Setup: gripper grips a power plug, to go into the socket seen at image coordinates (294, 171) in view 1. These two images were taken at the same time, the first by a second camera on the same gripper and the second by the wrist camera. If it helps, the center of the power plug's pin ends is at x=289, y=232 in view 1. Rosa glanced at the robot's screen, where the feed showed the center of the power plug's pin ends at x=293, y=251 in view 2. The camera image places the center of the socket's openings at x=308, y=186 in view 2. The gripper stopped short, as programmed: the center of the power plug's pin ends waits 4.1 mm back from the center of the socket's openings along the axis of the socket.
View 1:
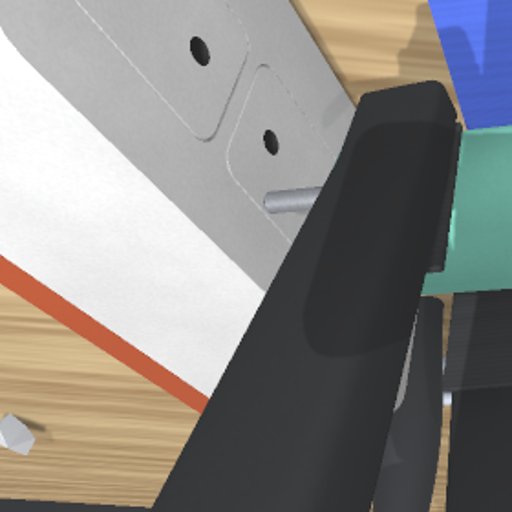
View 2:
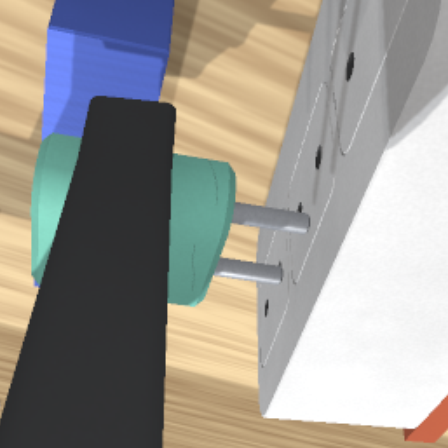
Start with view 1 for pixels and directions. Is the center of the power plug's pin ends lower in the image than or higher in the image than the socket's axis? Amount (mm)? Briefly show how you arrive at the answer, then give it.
Leading end at x=289, y=232, socket at x=294, y=171
Gap along the axis ≈ 4.1 mm
Pushed straight in, it lands at x=271, y=235
Its miss has a component of 58.8 px toward the bottom of the picture
Scale that way ≈ 4.67 px/mm
Offset = 58.8 / 4.67 = 12.6 mm
Answer: 12.6 mm lower
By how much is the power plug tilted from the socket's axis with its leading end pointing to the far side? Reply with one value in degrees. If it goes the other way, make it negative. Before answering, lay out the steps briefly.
Leading end at x=289, y=232
30 mm back along its center line: x=429, y=219
If it were straight, that would be at x=424, y=212
The difference has a component of 3.9 px to the far side
At about 1.85 px/mm, that's 3.9 / 1.85 = 2.1 mm
Its back end leans asin(2.1 / 30) = 4° that way, so its leading end points to the near side
Answer: -4
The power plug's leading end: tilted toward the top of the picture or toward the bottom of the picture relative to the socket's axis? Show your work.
Leading end at x=289, y=232
30 mm back along its center line: x=429, y=219
If it were straight, that would be at x=424, y=212
The difference has a component of 8.7 px toward the bottom of the picture
At about 5.05 px/mm, that's 8.7 / 5.05 = 1.7 mm
Its back end leans asin(1.7 / 30) = 3° that way, so its leading end points toward the top of the picture
Answer: Up
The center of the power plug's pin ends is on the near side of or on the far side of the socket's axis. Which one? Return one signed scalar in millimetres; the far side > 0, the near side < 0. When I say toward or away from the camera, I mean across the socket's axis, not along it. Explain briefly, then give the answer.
View 1: leading end at x=289, y=232, socket at x=294, y=171
View 2: leading end at x=293, y=251, socket at x=308, y=186
Let g be the gap along the axis, d the offset away from view 1's camera, and s the offset downward in view 1
s ≈ 12.6 mm
In view 1 it looks -3.6 mm out along the axis: 0.86 g + 0.5 d - 0.02 s = -3.6
In view 2 it looks 14.1 mm across the axis (down is positive): -1.0 d + 0.04 s = 14.1
Solving: g = 4.0 mm, d = -13.6 mm
Answer: -13.6
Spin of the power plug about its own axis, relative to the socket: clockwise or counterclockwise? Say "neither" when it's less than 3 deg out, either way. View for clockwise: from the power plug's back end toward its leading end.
neither
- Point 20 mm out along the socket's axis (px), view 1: x=375, y=157
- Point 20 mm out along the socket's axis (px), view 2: x=222, y=178
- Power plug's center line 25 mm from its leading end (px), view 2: x=179, y=233
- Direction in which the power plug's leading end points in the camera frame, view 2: [0.98, 0.15, 0.13]
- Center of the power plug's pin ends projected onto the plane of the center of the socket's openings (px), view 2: x=312, y=253
